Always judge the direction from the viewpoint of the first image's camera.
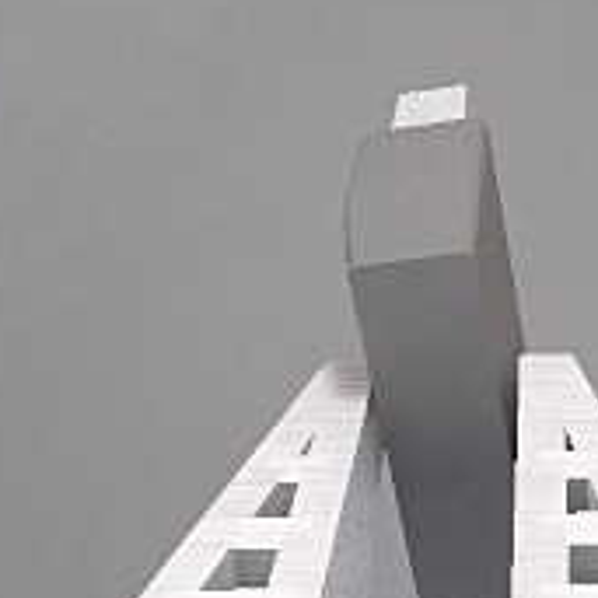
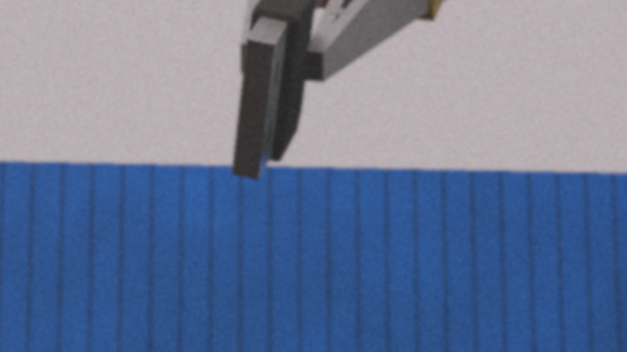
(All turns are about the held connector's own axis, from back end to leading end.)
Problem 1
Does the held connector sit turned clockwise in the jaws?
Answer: No
